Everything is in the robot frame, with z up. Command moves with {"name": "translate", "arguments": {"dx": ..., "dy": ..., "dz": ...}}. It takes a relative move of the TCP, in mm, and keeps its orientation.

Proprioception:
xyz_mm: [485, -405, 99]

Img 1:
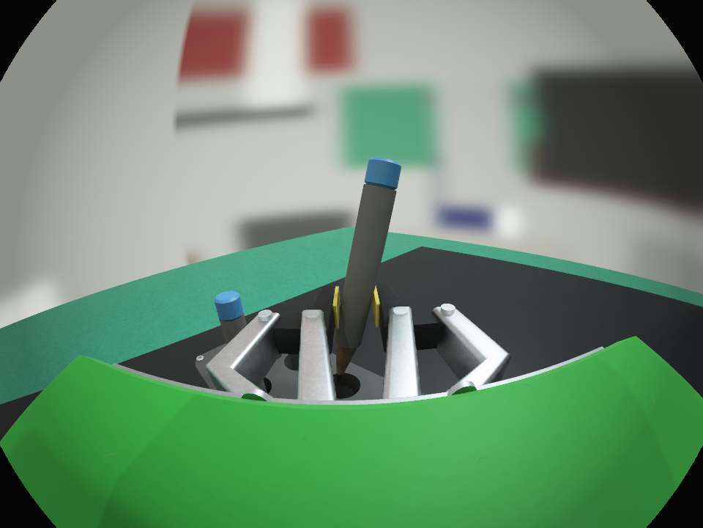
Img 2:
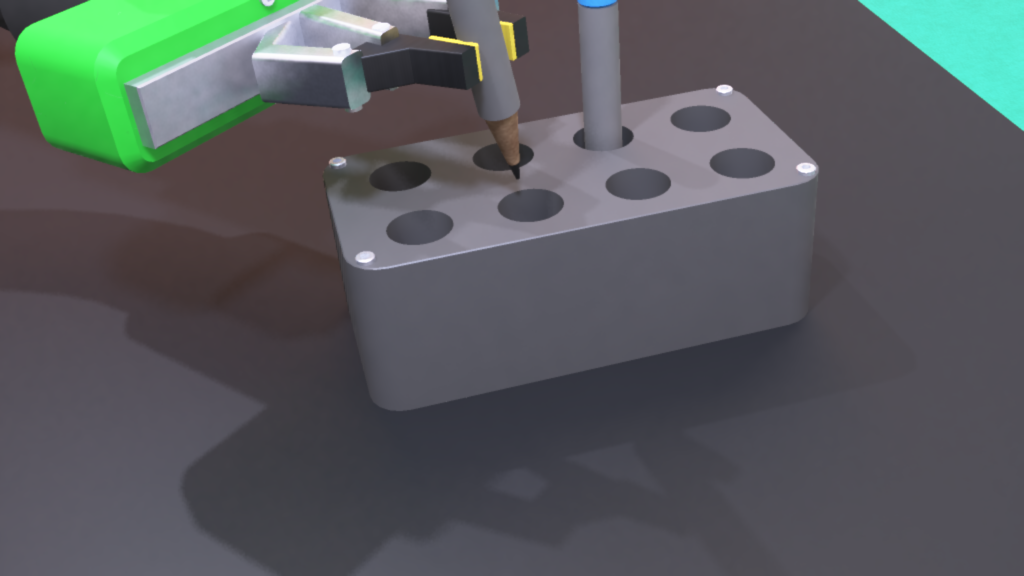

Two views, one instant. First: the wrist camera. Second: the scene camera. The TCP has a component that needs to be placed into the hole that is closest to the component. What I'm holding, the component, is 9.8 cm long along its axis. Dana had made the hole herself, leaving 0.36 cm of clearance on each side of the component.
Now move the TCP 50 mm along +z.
{"name": "translate", "arguments": {"dx": 0, "dy": 0, "dz": 50}}
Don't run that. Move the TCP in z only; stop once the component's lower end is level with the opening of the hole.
{"name": "translate", "arguments": {"dx": 0, "dy": 0, "dz": -7}}
